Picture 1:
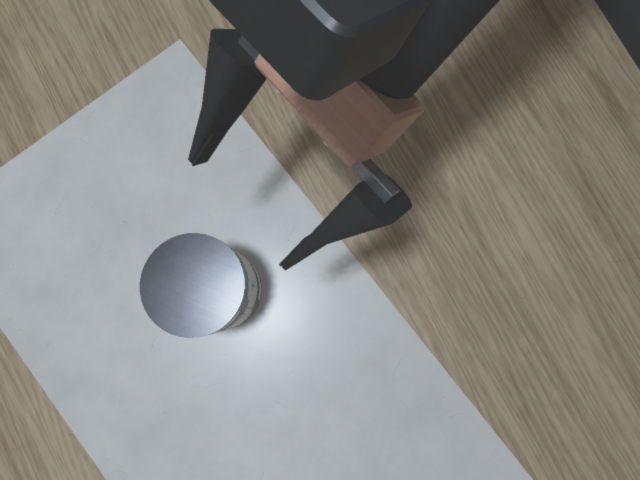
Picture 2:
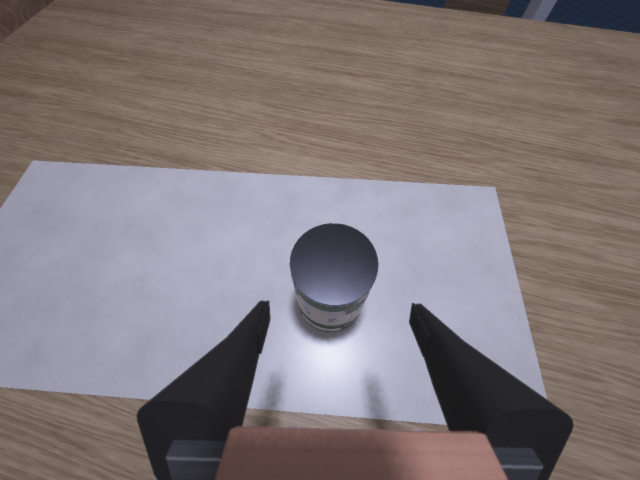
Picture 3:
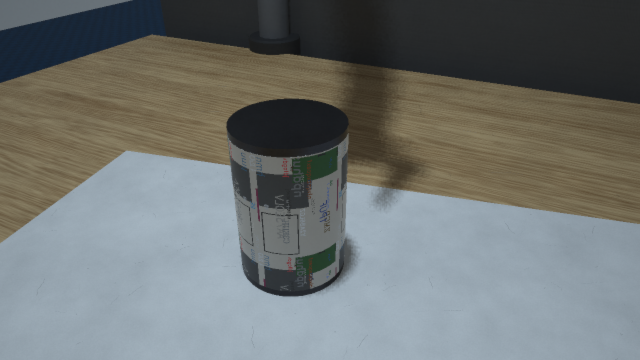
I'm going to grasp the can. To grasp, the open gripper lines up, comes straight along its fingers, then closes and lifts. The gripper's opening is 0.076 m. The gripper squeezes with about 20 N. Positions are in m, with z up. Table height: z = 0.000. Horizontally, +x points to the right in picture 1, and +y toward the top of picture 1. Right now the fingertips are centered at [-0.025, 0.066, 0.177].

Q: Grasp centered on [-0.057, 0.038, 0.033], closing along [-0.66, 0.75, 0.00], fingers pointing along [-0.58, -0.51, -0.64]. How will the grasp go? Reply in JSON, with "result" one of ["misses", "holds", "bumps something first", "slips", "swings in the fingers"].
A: {"result": "holds"}
